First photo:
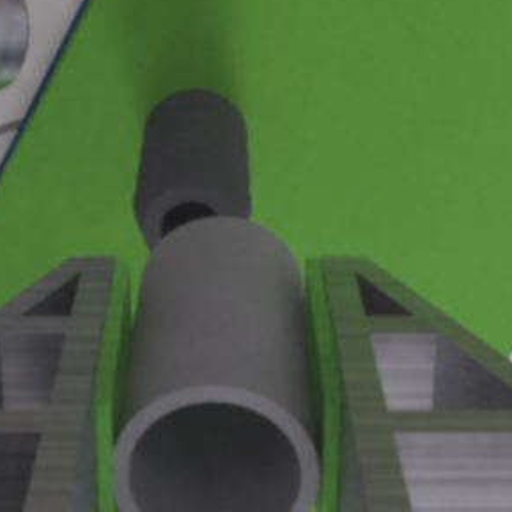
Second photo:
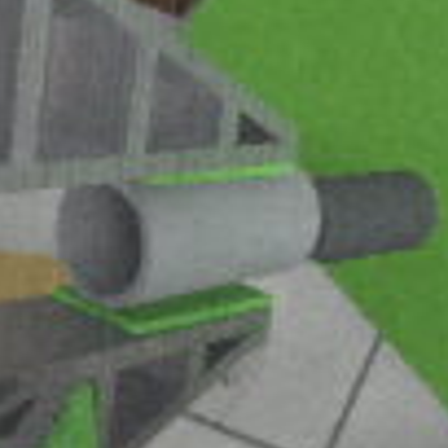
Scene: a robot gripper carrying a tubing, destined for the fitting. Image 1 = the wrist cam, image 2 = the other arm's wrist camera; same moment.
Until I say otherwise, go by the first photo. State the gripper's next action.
Shift the tubing 3.6 mm to the left and 2.4 mm nearer to the camera. Then guide it straight on.

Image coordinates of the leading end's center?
(221, 289)

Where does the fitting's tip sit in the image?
(191, 229)

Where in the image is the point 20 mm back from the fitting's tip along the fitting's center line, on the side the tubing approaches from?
(187, 313)

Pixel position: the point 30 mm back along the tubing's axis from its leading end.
(215, 448)

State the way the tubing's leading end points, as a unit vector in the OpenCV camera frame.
[0.02, -0.33, 0.94]

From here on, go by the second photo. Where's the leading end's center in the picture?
(274, 212)

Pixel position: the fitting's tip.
(300, 224)

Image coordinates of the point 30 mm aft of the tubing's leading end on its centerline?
(126, 236)

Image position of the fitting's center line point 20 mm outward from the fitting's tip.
(214, 236)

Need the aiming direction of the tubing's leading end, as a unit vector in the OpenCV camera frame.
[0.56, -0.11, 0.82]

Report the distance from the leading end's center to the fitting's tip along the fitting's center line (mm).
10.2 mm

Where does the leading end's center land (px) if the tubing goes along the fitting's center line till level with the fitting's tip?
(315, 207)

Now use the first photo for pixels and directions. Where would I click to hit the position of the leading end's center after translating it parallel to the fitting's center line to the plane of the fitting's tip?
(221, 248)

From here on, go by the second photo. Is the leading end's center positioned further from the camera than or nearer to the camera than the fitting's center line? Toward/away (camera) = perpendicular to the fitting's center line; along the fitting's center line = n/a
nearer

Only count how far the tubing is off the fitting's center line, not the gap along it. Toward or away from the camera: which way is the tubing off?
Toward the camera
